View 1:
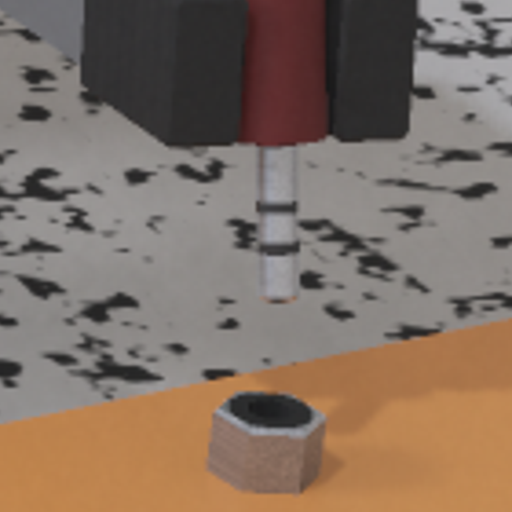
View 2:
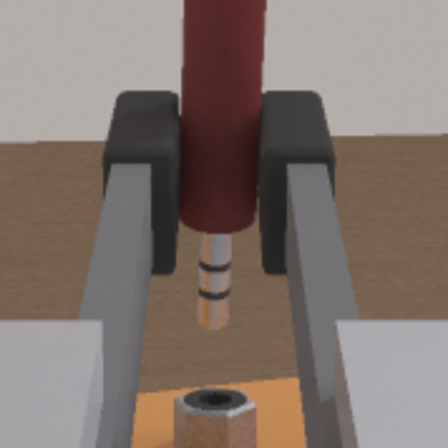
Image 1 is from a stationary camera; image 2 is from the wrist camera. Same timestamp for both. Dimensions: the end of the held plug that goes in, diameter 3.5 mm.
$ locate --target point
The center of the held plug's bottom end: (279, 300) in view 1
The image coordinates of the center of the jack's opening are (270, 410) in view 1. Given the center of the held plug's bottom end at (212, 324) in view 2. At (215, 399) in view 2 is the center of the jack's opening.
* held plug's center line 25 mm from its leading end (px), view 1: (274, 10)
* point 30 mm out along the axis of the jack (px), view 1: (311, 85)
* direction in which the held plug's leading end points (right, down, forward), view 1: [0.03, 0.99, 0.14]
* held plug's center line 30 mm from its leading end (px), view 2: (221, 81)
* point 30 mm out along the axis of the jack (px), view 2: (215, 144)
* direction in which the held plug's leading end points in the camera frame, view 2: [-0.03, 0.91, 0.41]
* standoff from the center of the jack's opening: 10 mm
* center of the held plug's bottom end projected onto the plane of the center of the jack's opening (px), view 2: (212, 404)
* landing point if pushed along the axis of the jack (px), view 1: (266, 402)
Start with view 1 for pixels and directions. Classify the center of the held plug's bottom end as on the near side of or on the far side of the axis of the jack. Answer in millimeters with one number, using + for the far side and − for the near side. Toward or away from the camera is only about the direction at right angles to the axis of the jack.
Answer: 2
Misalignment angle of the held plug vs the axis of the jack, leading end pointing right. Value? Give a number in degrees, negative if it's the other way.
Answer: 8
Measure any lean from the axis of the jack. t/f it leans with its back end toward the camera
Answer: false
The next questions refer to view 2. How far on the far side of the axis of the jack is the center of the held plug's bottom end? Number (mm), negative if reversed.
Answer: -2
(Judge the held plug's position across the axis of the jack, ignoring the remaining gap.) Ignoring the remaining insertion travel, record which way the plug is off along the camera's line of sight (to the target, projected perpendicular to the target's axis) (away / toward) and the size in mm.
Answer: Toward, 2 mm
